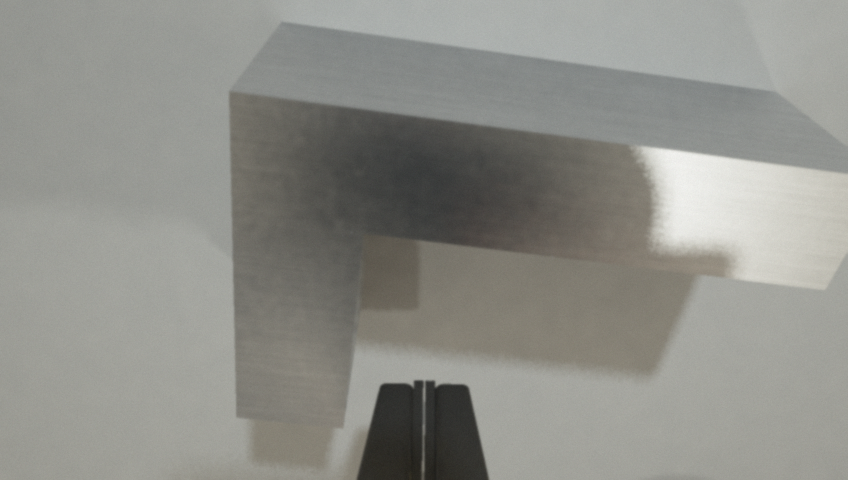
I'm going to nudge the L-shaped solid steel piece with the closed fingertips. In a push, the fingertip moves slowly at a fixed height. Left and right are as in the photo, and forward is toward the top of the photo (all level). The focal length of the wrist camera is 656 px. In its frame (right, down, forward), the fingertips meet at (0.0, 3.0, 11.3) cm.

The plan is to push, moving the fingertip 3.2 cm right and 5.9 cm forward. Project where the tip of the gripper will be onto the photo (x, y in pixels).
(678, 80)

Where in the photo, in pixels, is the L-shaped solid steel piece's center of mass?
(458, 190)

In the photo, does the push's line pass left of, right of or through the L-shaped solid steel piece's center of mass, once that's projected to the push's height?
Right of it

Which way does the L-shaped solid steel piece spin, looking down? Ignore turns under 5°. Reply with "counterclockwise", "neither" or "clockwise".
counterclockwise

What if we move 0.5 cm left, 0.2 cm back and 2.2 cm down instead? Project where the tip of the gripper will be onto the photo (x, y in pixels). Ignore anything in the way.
(402, 336)
